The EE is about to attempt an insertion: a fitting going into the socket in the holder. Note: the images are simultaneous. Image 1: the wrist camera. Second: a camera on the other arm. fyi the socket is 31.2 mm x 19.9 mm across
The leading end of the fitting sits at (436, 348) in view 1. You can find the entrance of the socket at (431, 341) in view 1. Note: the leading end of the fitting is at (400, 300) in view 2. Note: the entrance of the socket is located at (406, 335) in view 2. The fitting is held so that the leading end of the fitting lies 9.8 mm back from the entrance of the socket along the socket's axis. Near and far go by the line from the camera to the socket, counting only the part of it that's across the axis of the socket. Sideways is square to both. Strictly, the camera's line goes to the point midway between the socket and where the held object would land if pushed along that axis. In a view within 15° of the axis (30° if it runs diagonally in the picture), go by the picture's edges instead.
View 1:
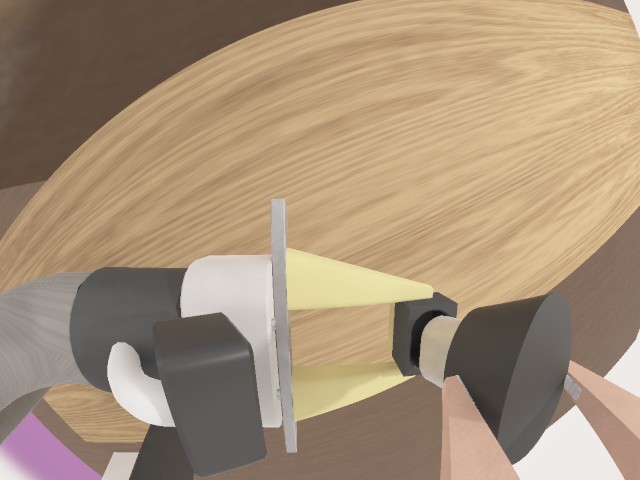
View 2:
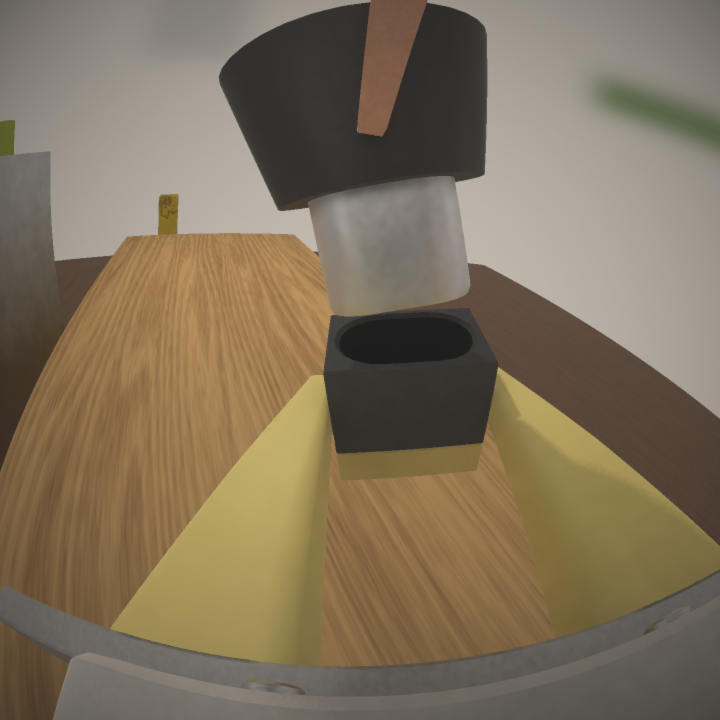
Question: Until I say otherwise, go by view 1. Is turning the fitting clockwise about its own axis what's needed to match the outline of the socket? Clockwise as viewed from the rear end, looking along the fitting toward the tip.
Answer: No
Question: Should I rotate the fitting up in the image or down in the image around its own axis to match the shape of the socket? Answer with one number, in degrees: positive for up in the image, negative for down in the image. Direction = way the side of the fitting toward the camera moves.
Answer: -2
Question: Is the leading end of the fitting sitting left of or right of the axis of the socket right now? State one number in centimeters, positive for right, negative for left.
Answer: 0.0
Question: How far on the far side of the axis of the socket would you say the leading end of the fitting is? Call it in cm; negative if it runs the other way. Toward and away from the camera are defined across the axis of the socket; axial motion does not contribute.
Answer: -0.2
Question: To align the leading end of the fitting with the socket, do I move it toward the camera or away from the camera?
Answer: Away
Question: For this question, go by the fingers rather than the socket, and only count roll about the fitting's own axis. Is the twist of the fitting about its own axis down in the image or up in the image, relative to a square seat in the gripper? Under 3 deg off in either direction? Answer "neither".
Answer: neither
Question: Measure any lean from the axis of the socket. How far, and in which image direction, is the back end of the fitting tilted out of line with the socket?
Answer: 15° to the right
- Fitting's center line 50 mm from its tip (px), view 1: (527, 382)
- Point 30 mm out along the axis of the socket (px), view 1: (458, 370)
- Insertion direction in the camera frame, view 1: [0.00, -0.05, 1.00]
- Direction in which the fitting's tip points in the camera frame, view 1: [-0.25, 0.08, 0.97]
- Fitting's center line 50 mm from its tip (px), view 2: (357, 75)
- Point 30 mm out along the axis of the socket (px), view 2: (404, 204)
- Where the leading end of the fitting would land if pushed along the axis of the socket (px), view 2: (401, 339)
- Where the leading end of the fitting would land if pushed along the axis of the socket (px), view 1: (428, 339)
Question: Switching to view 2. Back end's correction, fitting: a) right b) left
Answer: a
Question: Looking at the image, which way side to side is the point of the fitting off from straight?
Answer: Right
